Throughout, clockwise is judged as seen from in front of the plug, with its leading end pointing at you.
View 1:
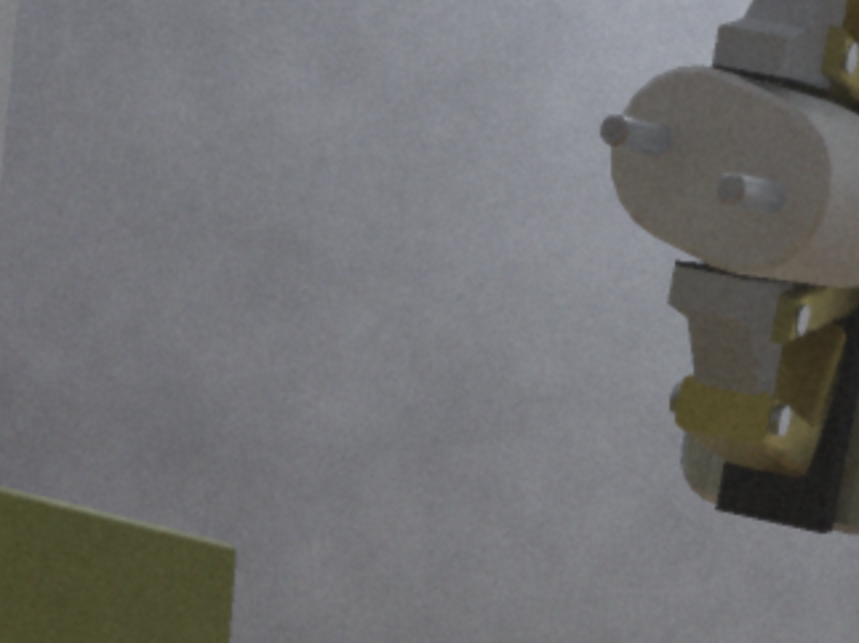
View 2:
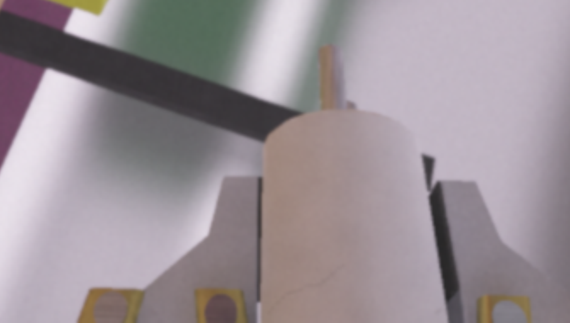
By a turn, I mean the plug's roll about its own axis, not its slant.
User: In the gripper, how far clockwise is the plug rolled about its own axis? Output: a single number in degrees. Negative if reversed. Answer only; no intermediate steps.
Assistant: 14
